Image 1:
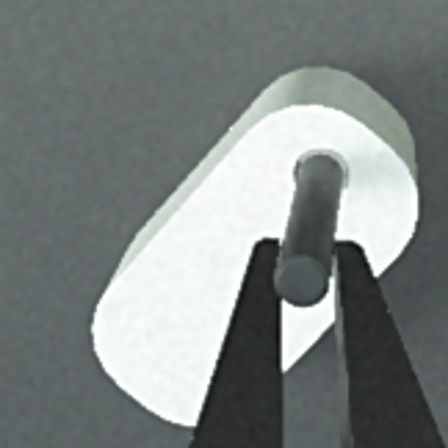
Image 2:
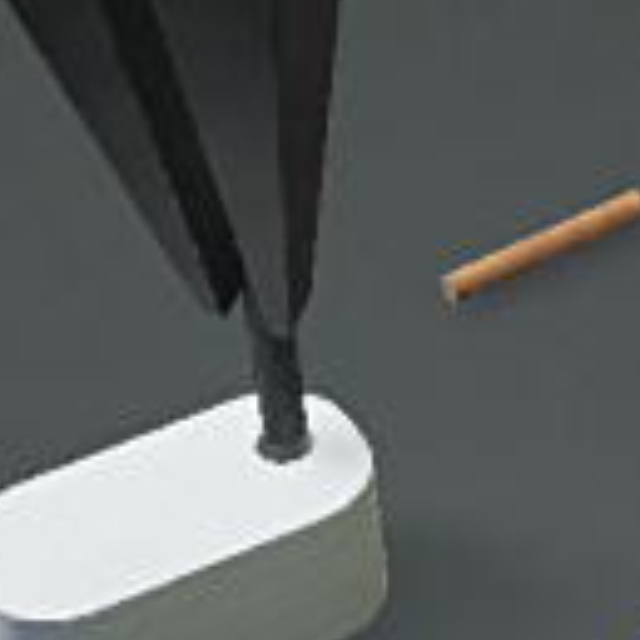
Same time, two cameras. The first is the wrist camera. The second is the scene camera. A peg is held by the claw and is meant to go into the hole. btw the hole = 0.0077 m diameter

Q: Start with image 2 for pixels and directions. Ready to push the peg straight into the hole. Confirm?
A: Yes. It's lined up and straight, so slide it straight in.
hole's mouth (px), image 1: (321,175)
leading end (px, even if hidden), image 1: (321,174)
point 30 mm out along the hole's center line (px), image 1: (305,264)
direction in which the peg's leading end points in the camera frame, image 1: [0.12, -0.23, 0.97]
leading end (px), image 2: (285,434)
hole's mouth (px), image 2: (284,443)
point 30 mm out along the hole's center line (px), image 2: (259,258)
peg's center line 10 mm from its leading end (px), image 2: (277,373)
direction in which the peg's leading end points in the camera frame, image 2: [0.12, 0.89, 0.44]
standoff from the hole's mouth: 1.1 mm
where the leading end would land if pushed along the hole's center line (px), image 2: (286,440)
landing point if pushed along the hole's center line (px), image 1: (321,171)
